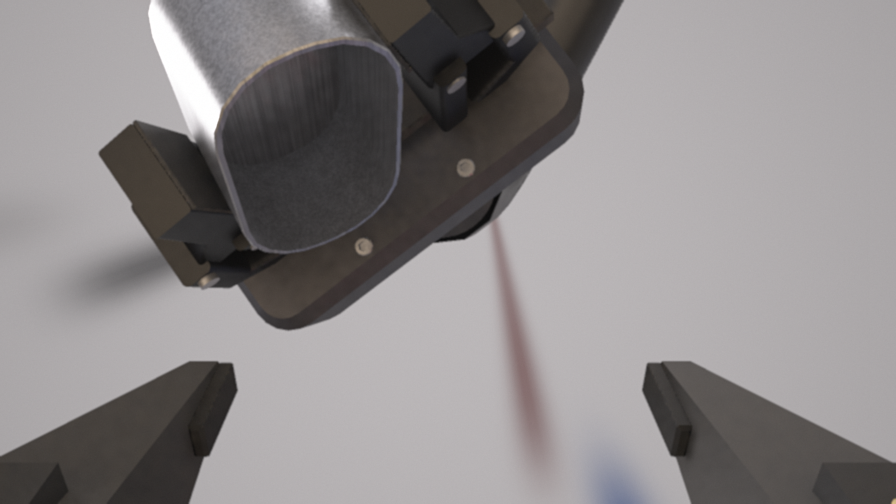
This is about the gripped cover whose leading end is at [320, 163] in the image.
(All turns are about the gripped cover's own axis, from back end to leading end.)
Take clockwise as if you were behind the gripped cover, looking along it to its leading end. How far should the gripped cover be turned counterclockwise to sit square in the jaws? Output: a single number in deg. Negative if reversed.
-30
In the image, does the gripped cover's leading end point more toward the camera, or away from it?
Toward
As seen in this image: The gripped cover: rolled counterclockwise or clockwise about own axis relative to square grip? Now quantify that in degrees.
Clockwise, 30°
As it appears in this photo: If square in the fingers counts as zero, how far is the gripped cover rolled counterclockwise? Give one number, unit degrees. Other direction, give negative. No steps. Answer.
-30
